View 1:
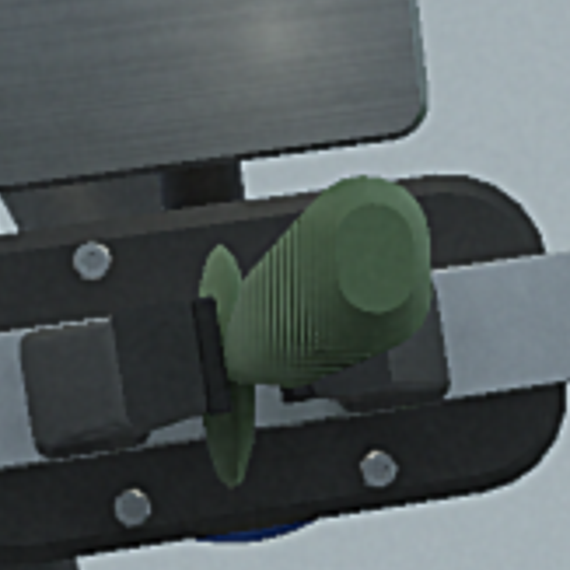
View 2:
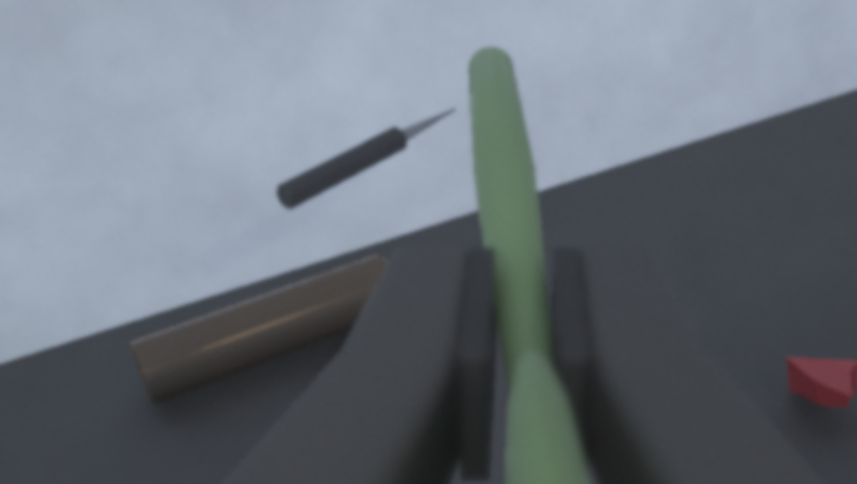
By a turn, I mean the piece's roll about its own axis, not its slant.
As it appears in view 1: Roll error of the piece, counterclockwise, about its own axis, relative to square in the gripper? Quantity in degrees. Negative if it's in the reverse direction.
-5.7
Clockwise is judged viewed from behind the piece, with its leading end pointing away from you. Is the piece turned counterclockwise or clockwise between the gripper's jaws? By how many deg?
counterclockwise, 5.7°
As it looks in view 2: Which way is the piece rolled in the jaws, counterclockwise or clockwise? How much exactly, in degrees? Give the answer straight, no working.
counterclockwise, 5.7°
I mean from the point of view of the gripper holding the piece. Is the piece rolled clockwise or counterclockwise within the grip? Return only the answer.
counterclockwise
